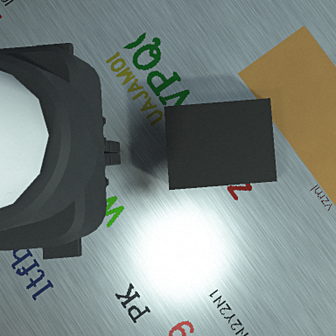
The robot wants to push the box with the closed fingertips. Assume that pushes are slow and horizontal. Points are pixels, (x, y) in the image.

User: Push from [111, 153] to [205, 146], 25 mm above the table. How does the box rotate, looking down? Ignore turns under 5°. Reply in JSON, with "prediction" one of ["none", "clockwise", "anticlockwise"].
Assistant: {"prediction": "none"}
